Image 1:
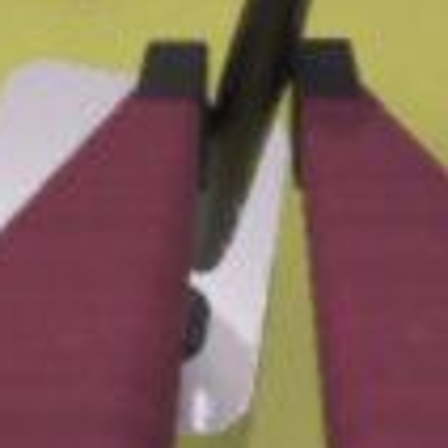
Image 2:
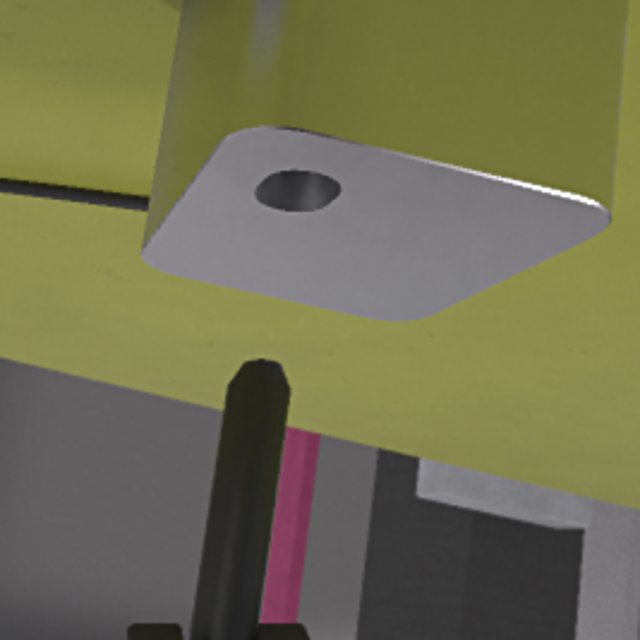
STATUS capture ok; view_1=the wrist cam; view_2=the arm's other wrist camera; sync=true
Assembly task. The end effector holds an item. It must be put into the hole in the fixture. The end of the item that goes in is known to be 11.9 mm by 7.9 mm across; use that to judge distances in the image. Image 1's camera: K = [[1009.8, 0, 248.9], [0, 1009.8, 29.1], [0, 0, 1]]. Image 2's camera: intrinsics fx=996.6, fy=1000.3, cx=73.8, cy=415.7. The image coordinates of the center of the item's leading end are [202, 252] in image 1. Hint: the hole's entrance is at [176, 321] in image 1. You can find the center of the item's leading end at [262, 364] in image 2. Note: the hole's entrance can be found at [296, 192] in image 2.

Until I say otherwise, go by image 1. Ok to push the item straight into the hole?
No. Turn the item 17.5° counterclockwise, as seen from its tail end. Then push it straight in.
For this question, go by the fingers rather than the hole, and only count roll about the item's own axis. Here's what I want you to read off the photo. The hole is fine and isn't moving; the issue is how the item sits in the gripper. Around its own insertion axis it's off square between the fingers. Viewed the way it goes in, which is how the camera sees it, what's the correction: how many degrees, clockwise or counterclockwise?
26.9 degrees counterclockwise
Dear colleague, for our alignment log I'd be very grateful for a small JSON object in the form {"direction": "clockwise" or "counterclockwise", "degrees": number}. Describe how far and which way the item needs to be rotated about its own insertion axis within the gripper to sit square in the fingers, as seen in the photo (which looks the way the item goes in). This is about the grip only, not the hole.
{"direction": "counterclockwise", "degrees": 26.9}
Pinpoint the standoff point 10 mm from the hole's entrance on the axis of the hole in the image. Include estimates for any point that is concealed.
[181, 302]
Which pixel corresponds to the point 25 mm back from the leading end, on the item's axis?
[223, 183]
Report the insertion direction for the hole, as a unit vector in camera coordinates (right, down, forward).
[-0.16, 0.59, 0.79]
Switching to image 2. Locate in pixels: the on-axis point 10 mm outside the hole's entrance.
[288, 248]
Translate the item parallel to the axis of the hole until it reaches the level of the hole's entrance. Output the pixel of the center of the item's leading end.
[286, 193]
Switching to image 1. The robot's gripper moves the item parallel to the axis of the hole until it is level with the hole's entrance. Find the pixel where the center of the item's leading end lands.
[184, 315]
